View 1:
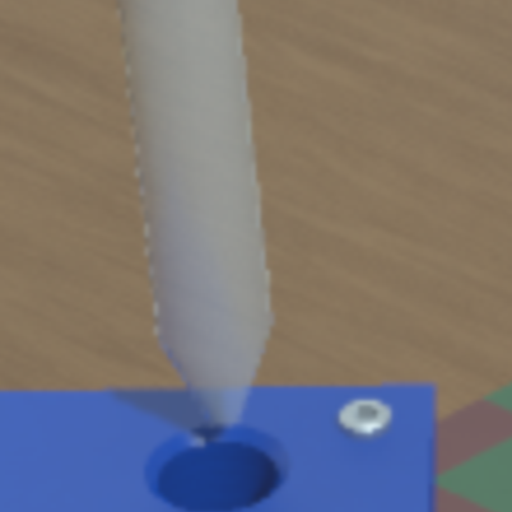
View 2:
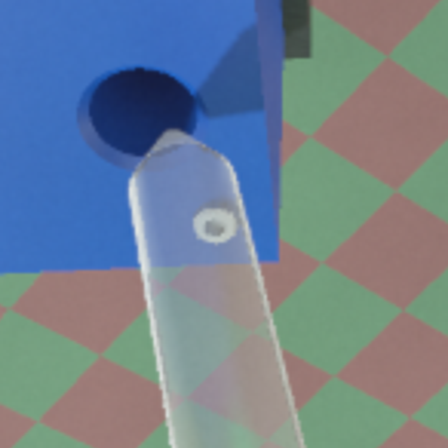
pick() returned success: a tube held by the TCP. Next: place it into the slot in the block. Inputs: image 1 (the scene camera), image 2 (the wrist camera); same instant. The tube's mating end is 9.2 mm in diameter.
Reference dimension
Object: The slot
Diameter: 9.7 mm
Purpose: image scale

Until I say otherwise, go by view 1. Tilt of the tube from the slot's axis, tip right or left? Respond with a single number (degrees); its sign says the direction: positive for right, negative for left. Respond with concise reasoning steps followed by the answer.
Tip at (225, 419)
30 mm back along its center line: (187, 83)
If it were straight, that would be at (216, 113)
The difference has a component of 28.3 px left
At about 12.89 px/mm, that's 28.3 / 12.89 = 2.2 mm
Its tail end leans asin(2.2 / 30) = 4° that way, so its tip points right
Answer: 4

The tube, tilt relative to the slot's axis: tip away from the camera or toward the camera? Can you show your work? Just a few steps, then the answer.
If it were straight, the tube would be seen about 53° from end-on
It's seen about 64° from end-on
Its tail end leans 64 - 53 = 11° away from the camera, so its tip points toward the camera
Answer: toward

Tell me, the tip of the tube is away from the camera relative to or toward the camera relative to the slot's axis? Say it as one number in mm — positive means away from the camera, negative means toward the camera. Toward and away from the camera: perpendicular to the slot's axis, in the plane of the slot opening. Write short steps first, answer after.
View 1: tip at (225, 419), slot at (217, 468)
View 2: tip at (173, 141), slot at (142, 119)
Let g be the gap along the axis, d the offset away from view 1's camera, and s the offset to the right in view 1
s ≈ 0.7 mm
In view 1 it looks 3.9 mm out along the axis: 0.79 g + 0.61 d = 3.9
In view 2 it looks 2.8 mm across the axis (right is positive): 0.96 d + 0.29 s = 2.8
Solving: g = 2.8 mm, d = 2.7 mm
Answer: 2.7
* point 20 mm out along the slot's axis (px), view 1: (211, 266)
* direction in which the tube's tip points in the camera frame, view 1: [0.03, 0.95, 0.30]
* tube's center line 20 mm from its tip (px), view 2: (199, 267)
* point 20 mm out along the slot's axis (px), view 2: (126, 263)
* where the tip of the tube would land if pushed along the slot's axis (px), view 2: (174, 122)
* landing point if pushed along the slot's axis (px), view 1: (225, 447)

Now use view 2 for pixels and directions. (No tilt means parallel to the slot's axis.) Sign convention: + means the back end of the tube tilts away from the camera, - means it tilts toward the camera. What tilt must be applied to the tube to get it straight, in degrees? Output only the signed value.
+7

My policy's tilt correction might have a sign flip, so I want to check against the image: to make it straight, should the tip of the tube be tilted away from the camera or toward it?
The tip should be tilted toward the camera.

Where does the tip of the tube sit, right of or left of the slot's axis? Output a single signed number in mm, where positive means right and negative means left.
2.8
